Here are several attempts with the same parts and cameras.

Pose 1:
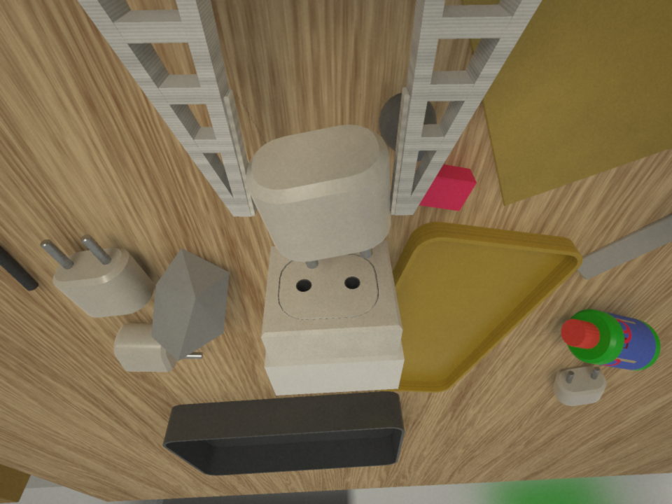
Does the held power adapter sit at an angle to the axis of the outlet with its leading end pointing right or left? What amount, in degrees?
right, 6°
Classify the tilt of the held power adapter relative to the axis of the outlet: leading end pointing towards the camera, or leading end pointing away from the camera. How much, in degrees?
away, 7°
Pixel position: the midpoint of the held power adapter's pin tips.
(339, 259)
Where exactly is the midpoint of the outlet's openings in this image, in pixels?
(328, 284)
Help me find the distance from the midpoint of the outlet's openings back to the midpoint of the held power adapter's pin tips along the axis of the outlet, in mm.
18.9 mm

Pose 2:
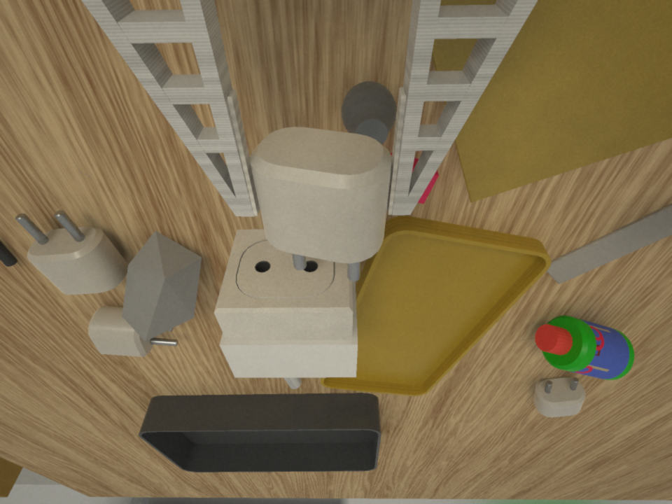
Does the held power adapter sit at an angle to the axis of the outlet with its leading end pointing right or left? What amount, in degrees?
0°
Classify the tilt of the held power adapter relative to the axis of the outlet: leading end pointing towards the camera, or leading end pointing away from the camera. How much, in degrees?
0°
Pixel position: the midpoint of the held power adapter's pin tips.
(326, 271)
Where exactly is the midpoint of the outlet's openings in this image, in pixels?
(286, 266)
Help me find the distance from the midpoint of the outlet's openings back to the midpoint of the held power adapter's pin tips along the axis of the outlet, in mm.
14.9 mm

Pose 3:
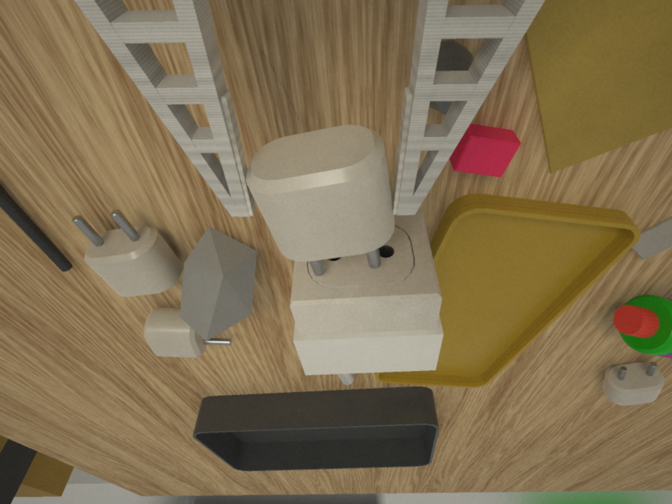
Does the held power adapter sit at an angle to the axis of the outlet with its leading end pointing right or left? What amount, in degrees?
right, 7°
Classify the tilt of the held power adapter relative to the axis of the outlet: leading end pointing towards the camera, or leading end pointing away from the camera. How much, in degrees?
away, 1°
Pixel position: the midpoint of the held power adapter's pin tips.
(347, 268)
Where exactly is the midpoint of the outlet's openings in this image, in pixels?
(359, 253)
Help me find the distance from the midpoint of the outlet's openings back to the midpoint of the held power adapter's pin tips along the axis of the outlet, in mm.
4.3 mm

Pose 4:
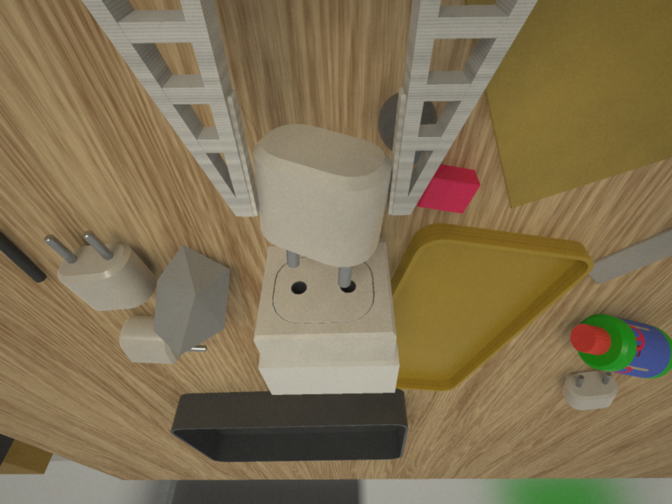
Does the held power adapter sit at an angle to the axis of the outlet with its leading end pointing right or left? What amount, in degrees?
left, 7°
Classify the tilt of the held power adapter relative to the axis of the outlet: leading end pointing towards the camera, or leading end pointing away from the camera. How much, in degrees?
towards, 4°
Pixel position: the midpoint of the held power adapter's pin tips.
(318, 273)
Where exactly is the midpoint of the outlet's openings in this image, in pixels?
(323, 287)
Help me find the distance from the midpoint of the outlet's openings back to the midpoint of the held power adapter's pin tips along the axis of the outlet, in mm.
17.3 mm

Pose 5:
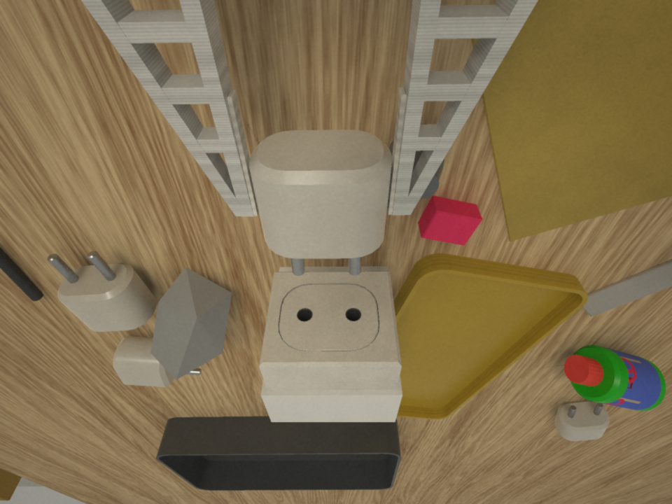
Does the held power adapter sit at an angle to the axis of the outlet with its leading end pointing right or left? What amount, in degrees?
0°
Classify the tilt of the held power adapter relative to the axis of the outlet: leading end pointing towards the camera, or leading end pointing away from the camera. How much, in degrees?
0°
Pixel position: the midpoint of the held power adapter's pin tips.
(326, 271)
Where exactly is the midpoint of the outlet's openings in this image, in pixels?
(329, 314)
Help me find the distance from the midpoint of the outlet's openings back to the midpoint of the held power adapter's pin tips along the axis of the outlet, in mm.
25.9 mm

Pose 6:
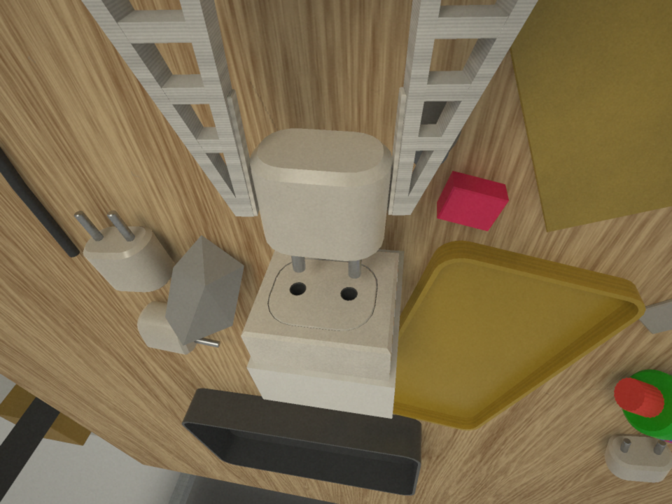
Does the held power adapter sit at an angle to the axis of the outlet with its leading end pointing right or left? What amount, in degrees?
left, 3°
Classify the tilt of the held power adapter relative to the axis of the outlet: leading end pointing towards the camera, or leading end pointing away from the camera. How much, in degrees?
away, 1°
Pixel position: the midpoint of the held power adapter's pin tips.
(326, 271)
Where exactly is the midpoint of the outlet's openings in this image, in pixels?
(323, 291)
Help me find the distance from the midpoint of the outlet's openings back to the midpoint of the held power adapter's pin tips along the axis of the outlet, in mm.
11.2 mm

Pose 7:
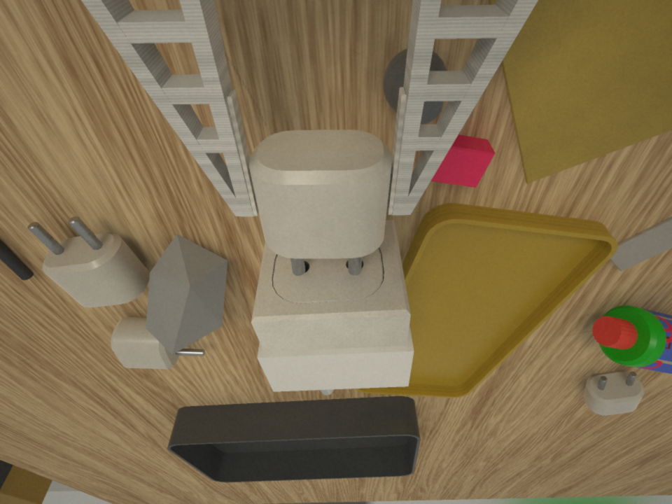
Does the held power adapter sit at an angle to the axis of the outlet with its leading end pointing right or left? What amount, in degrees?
left, 3°
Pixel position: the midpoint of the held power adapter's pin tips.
(326, 271)
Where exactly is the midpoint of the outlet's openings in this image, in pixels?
(327, 265)
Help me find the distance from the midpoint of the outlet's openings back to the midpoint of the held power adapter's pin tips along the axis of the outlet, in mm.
1.8 mm
